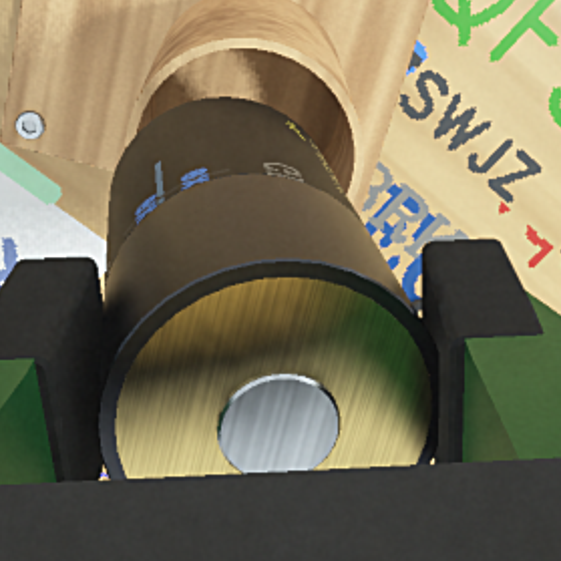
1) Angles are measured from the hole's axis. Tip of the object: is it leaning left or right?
Left.
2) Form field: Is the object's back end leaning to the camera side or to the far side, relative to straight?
The back end leans 2° to the camera side.
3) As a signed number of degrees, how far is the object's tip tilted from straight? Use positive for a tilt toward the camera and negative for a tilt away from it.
-2°
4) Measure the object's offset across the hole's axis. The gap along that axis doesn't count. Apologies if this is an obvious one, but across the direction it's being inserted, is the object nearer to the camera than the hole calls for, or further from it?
further
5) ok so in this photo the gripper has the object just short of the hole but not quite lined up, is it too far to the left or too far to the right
too far to the left
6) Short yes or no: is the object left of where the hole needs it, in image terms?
Yes
